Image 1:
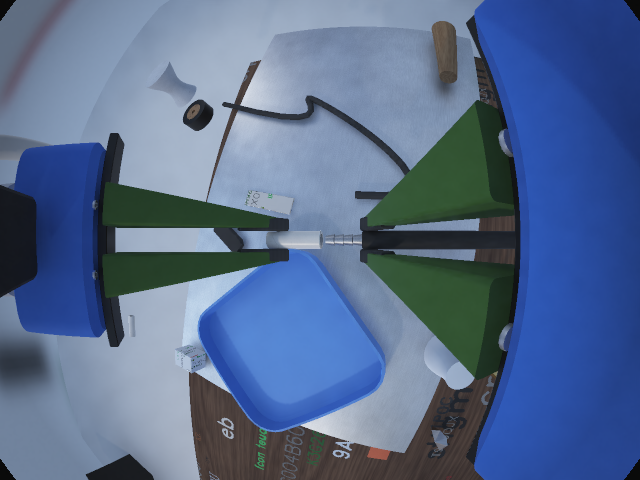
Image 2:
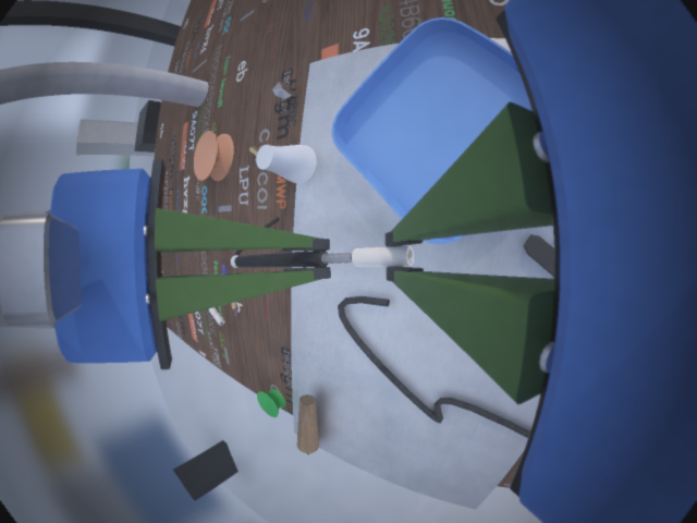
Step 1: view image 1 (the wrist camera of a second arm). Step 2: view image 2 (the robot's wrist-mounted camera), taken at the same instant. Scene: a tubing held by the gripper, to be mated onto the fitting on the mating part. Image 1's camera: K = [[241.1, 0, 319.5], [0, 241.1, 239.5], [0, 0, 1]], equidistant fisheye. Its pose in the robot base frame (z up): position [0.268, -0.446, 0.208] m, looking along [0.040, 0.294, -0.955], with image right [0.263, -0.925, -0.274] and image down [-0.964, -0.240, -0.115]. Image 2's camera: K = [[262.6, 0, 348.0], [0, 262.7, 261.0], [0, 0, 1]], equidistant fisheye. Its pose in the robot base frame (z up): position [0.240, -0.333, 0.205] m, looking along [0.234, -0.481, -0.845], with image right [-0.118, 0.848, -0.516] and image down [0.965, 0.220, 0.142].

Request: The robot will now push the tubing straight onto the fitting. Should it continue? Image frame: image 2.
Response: Yes. It's lined up and straight, so push it straight on.
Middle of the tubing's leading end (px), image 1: [321, 239]
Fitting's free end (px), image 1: [326, 240]
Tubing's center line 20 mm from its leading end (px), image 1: [289, 239]
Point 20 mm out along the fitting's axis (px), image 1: [294, 240]
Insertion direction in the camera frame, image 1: [0.97, 0.00, -0.23]
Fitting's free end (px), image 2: [352, 257]
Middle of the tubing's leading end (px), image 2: [356, 257]
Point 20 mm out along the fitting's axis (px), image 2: [382, 256]
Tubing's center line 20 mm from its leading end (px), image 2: [386, 256]
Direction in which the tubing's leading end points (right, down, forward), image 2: [-0.83, 0.02, 0.56]
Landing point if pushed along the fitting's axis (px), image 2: [352, 257]
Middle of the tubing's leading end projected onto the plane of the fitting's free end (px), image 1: [326, 239]
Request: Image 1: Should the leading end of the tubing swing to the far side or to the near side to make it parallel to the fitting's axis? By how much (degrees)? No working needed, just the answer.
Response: 0°
